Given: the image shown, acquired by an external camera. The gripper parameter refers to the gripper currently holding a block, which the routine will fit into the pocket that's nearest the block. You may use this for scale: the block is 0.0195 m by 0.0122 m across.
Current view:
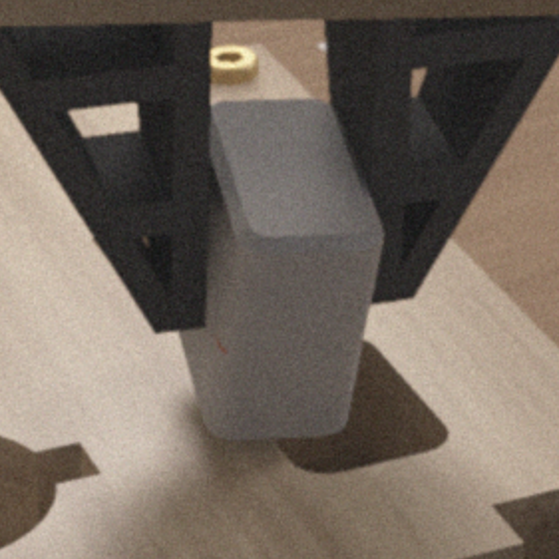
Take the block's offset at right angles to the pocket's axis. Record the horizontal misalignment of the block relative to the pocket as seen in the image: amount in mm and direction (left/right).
6.6 mm left
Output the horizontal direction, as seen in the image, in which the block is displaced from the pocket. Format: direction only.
left
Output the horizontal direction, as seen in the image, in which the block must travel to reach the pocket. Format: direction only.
right
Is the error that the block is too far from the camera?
Yes
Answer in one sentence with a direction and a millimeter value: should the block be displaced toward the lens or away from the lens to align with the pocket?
It should be displaced 1.7 mm toward the lens.
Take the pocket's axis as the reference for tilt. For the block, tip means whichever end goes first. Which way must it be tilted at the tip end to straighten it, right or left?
right
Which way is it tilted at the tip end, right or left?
left
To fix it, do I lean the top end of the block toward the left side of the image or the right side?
Left side
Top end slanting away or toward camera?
toward
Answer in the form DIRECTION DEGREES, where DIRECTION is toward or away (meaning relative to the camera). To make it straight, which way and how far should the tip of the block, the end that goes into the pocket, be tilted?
toward 12
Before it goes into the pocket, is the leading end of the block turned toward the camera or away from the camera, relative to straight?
away
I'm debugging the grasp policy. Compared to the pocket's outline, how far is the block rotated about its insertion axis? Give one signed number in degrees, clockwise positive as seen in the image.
9°
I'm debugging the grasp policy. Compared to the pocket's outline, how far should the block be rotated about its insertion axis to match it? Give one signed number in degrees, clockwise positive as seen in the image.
-9°
